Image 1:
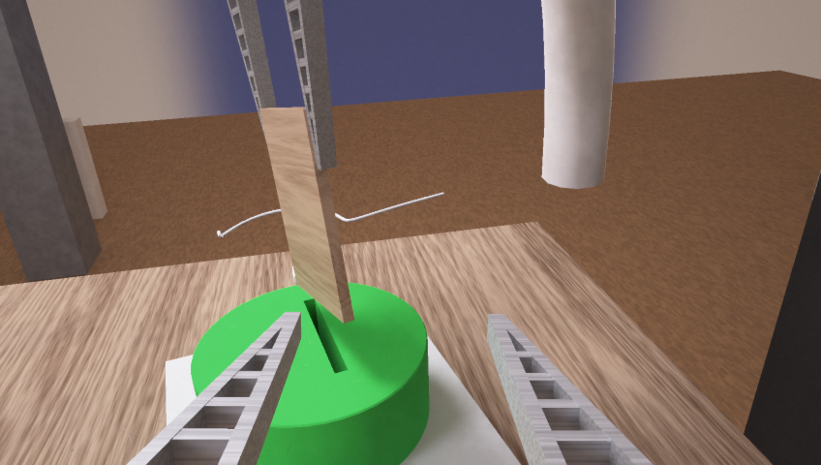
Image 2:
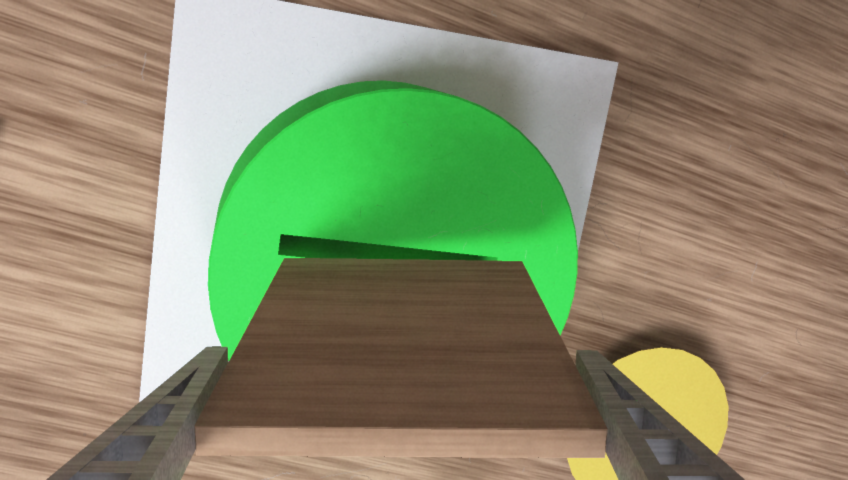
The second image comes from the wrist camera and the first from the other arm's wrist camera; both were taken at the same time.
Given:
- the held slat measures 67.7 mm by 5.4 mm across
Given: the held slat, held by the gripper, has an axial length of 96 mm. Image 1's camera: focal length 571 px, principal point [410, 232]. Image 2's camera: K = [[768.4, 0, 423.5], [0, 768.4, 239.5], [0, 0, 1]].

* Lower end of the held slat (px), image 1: [323, 300]
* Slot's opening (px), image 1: [323, 332]
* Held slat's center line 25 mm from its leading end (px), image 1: [313, 254]
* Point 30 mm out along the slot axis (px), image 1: [317, 282]
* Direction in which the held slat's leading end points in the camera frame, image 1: [0.14, 0.95, 0.28]
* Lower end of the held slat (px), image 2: [403, 268]
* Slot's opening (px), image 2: [391, 256]
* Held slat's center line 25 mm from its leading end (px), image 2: [403, 297]
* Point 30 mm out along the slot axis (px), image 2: [410, 285]
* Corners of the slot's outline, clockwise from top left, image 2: [280, 233], [498, 257], [494, 276], [277, 254]
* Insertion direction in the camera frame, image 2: [-0.21, -0.25, 0.94]
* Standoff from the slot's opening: 18.8 mm
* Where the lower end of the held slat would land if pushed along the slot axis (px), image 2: [392, 251]
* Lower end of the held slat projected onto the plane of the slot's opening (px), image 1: [326, 331]
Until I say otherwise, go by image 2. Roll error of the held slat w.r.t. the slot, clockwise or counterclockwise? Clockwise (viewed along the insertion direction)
Counterclockwise
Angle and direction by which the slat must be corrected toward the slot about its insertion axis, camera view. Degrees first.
8° clockwise
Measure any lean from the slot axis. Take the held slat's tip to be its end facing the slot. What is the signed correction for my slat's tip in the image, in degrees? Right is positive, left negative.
-11°
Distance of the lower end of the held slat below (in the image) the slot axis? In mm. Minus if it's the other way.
-1.6
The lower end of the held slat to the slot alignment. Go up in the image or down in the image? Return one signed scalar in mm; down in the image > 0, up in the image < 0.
+1.6
